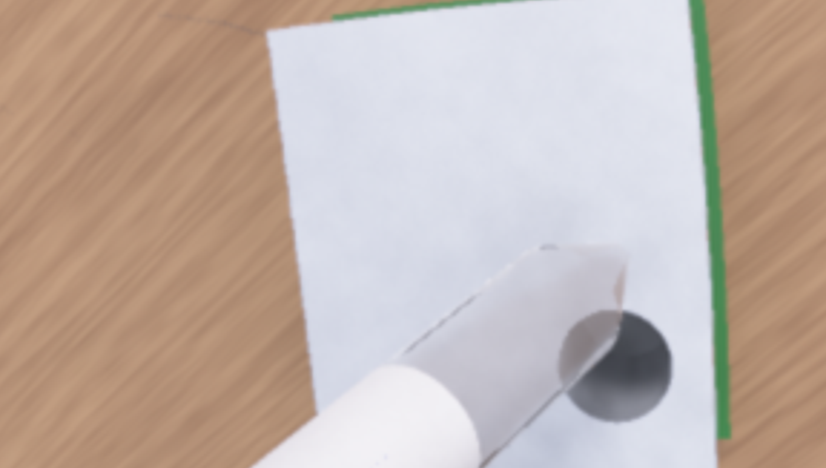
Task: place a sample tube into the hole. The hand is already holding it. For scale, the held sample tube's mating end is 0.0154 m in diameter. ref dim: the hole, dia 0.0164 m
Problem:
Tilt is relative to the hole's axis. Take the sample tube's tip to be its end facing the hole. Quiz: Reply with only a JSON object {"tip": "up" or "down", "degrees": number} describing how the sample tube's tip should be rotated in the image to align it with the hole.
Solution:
{"tip": "down", "degrees": 18}

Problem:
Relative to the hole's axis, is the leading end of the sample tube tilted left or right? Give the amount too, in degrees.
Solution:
right, 24°

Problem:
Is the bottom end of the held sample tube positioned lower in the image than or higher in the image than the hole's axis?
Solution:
higher

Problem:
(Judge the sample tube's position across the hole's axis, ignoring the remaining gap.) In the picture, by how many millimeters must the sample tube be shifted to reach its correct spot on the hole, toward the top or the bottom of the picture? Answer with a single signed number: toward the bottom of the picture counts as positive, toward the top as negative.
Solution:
+18 mm
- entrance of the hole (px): [615, 366]
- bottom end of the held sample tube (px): [617, 256]
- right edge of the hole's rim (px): [672, 373]
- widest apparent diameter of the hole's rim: 116 px
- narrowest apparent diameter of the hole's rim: 112 px
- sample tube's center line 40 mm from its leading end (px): [437, 413]
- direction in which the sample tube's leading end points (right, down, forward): [0.68, -0.54, 0.50]
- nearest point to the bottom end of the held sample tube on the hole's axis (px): [609, 391]
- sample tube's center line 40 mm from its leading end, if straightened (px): [595, 324]
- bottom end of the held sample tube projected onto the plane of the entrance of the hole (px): [621, 240]
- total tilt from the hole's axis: 31°
